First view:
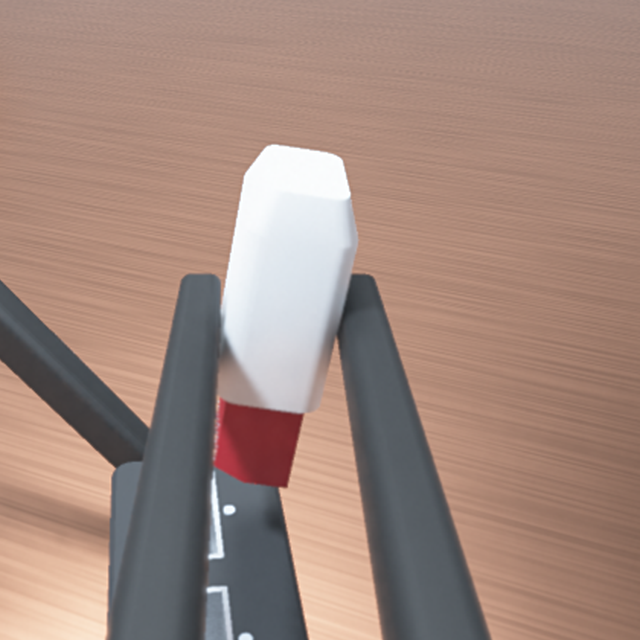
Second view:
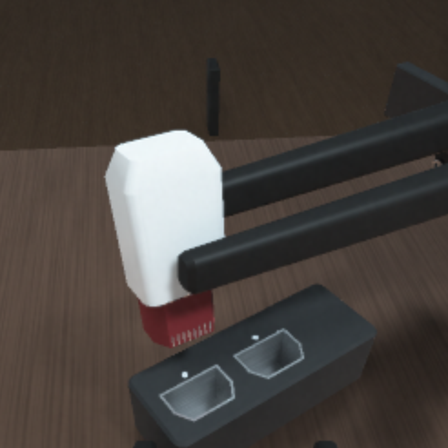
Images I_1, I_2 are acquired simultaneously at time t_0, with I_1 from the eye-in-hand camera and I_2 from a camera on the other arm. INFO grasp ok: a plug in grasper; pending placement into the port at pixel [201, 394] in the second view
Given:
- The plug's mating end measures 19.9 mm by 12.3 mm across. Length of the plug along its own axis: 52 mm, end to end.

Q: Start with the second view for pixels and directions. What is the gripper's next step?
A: Tilt the plug's upper end 4 degrees right and 8 degrees closer to the camera, pivoting on its tip. Twist it 6 degrees counterclockwise, as seen from its upper end. Move the plug 5.2 mm right and 11.8 mm closer to the camera. Then slide it straight in.
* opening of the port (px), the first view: (179, 514)
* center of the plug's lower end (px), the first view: (250, 445)
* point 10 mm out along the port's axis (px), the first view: (177, 470)
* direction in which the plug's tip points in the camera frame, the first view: [-0.16, 0.91, 0.39]
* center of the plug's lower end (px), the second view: (183, 329)
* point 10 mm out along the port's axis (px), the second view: (201, 373)
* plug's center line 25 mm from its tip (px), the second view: (173, 253)
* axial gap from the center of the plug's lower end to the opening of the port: 16.4 mm
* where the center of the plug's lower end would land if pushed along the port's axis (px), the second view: (184, 365)
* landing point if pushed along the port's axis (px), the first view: (250, 518)
